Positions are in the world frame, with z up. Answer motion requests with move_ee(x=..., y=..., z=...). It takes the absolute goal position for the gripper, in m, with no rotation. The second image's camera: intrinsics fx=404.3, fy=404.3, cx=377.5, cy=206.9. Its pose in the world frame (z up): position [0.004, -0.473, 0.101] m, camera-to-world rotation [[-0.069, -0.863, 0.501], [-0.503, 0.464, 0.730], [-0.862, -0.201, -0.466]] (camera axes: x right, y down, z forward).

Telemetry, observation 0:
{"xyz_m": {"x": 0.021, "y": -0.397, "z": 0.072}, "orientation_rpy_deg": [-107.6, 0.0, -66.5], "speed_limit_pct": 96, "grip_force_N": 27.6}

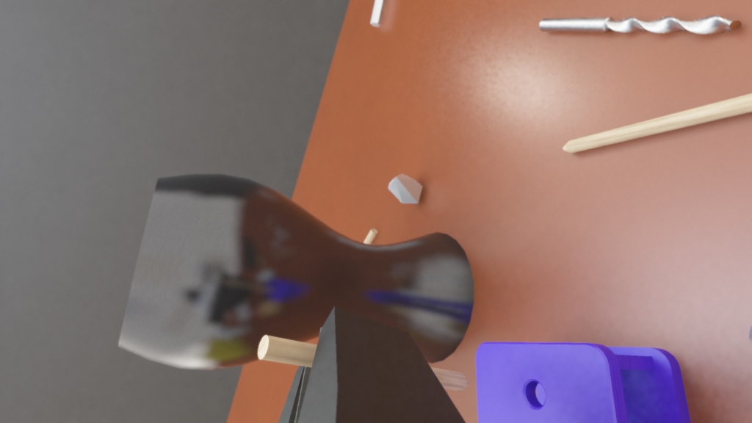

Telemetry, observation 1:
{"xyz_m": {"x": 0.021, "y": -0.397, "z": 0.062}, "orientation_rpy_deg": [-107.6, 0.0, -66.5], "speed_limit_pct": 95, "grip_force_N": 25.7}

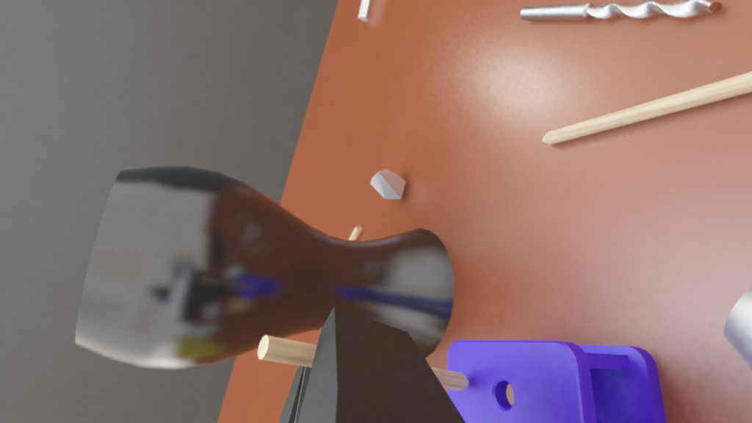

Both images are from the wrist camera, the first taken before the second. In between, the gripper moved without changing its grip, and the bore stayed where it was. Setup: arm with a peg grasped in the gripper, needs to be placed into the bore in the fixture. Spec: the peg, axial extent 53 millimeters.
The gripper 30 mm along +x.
move_ee(x=0.051, y=-0.397, z=0.062)
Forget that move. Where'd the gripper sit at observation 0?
{"x": 0.021, "y": -0.397, "z": 0.072}
